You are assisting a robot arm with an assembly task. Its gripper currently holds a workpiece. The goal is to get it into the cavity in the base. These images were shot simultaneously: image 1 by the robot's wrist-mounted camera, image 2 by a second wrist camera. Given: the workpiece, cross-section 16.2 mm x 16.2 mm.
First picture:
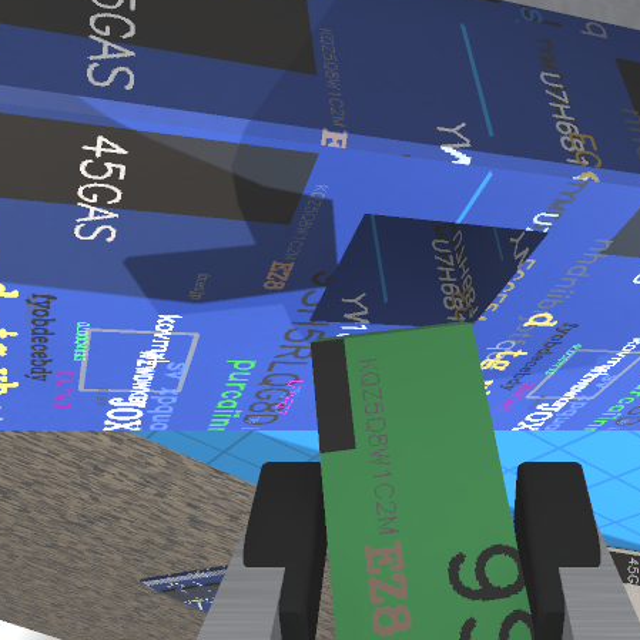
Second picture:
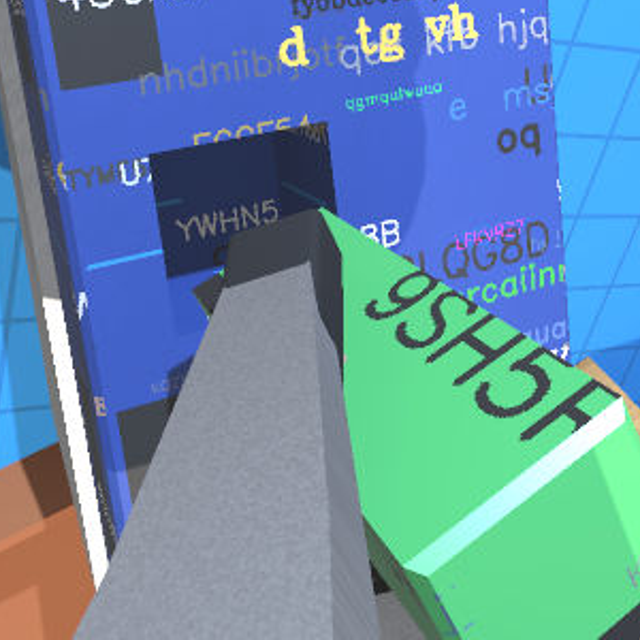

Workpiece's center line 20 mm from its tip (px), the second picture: (364, 379)
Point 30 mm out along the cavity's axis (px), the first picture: (471, 529)
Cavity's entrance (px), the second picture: (252, 227)
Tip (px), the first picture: (392, 363)
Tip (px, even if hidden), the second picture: (288, 305)
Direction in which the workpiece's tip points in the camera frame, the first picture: [-0.14, -0.84, 0.53]
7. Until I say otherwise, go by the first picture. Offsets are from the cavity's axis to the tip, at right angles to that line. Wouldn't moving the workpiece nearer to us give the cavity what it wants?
No
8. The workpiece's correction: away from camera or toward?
Away from the camera.
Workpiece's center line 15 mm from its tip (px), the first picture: (411, 497)
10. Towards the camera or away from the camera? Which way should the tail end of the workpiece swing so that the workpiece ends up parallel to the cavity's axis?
Away
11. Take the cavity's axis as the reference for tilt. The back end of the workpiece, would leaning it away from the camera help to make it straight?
Yes
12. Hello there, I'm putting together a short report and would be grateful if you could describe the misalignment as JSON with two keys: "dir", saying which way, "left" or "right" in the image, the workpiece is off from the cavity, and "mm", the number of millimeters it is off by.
{"dir": "left", "mm": 5.2}
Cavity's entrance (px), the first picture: (424, 278)
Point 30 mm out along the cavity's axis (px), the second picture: (358, 302)
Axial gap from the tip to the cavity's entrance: 11.8 mm
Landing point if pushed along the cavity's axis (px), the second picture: (254, 275)
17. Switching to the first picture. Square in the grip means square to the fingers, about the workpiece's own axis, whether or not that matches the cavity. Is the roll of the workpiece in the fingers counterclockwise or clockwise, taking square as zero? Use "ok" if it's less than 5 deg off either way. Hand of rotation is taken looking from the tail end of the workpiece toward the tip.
ok
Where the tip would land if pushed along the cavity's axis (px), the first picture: (377, 271)
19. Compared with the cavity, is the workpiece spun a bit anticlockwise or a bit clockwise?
anticlockwise
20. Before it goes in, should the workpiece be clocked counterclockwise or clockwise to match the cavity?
clockwise
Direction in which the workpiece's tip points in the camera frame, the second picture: [-0.39, -0.17, 0.91]
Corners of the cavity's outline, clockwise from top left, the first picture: (364, 213), (549, 232), (470, 328), (309, 320)
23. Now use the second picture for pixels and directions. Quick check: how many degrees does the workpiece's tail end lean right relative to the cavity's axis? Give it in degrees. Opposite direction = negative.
-1
